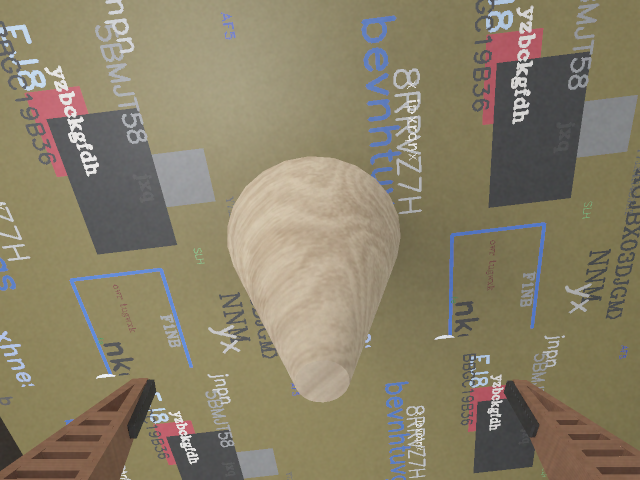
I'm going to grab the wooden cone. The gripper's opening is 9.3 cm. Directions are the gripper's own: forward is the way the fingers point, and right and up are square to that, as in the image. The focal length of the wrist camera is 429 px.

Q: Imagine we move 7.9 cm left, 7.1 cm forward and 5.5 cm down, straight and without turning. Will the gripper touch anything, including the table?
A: No.

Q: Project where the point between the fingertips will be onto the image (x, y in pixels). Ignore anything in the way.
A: [146, 363]

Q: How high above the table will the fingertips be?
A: 2.9 cm
